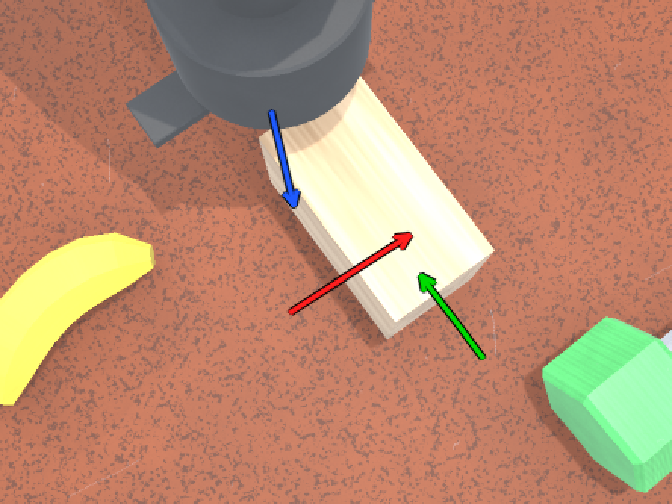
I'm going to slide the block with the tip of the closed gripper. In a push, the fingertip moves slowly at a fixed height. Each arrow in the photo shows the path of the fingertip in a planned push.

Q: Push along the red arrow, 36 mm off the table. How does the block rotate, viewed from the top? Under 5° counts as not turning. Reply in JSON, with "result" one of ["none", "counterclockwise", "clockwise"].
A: {"result": "counterclockwise"}
